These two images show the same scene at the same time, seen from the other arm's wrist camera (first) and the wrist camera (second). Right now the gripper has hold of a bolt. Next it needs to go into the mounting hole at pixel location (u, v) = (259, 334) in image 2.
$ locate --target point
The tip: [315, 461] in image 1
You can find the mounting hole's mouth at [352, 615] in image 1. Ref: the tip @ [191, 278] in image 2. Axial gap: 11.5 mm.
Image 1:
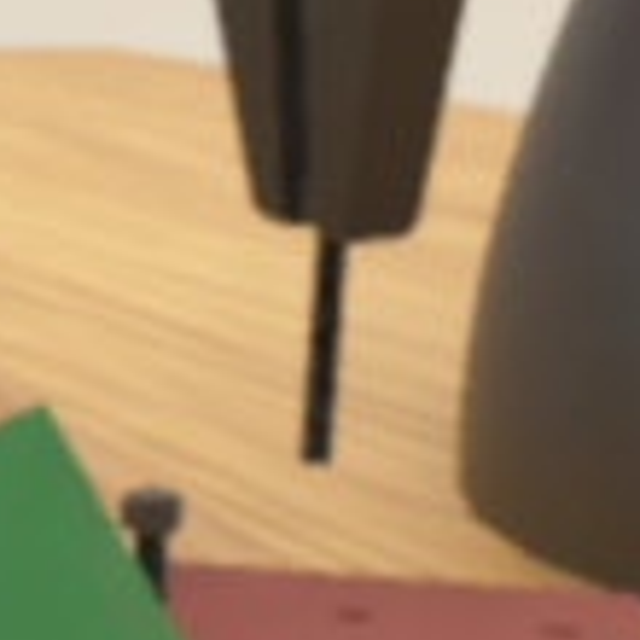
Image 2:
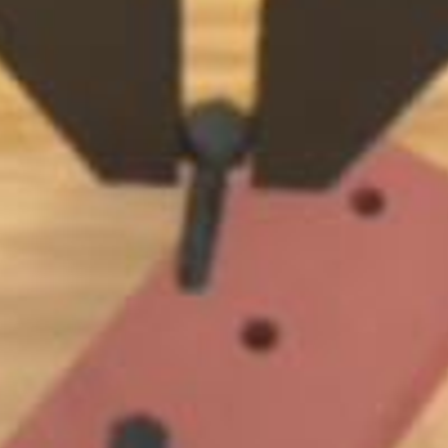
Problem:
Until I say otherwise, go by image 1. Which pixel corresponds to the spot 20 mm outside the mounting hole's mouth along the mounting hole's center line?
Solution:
[365, 374]
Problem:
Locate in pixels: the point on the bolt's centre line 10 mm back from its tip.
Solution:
[324, 343]
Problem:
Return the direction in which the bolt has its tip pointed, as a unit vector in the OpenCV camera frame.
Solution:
[-0.08, 0.95, 0.30]
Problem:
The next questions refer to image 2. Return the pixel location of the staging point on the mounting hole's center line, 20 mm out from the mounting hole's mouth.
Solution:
[270, 220]
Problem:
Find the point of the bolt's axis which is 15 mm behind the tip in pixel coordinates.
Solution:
[207, 185]
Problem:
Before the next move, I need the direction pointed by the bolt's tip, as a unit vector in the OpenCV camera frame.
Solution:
[-0.12, 0.53, 0.84]
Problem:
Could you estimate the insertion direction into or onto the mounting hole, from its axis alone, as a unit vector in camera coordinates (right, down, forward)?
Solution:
[-0.05, 0.54, 0.84]
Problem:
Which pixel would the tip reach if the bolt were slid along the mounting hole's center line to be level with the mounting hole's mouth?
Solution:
[190, 341]
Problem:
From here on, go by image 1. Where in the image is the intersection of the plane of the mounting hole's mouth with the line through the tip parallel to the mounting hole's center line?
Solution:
[308, 595]
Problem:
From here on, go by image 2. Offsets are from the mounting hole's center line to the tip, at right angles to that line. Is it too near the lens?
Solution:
Yes
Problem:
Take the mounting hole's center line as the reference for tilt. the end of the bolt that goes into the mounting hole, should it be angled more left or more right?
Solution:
right
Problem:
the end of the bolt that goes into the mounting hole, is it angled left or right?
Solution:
left
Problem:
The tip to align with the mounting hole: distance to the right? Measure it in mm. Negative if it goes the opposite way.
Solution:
5.9
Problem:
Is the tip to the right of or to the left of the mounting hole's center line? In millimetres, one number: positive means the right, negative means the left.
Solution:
-5.9
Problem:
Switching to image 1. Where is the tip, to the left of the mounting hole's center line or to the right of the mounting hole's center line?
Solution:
left
